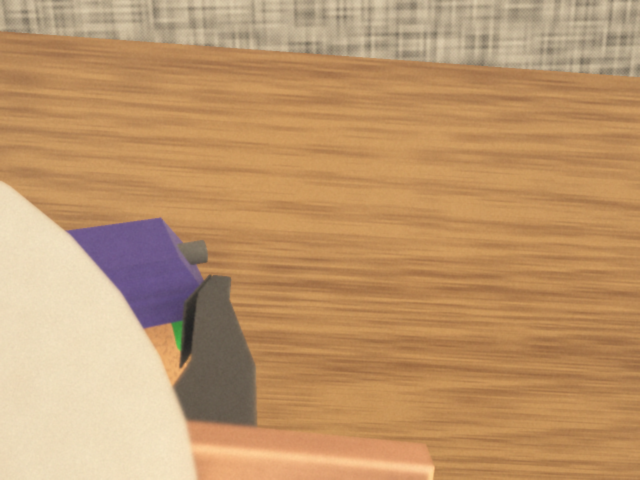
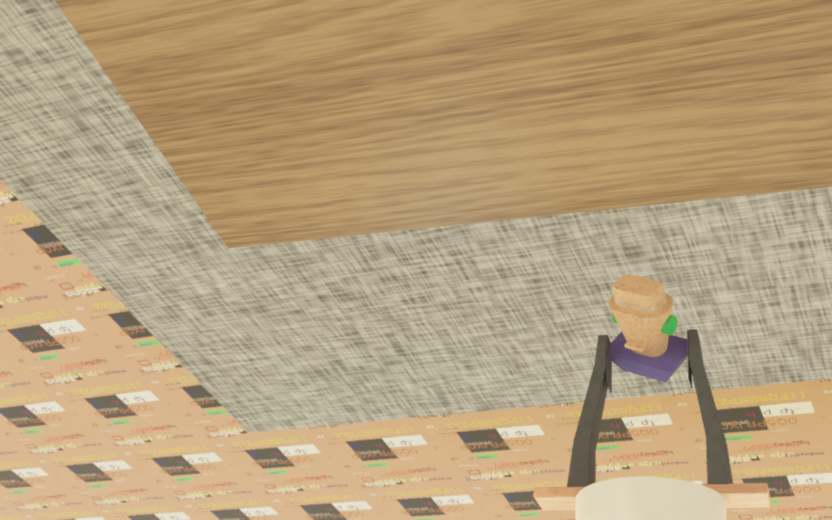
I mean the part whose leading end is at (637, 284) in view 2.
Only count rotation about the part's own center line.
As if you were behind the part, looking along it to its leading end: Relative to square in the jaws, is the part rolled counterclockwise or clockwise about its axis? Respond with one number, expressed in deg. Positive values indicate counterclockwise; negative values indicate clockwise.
27
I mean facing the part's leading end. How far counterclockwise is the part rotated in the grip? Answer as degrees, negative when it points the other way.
-27
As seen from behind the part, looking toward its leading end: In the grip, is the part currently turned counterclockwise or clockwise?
Counterclockwise
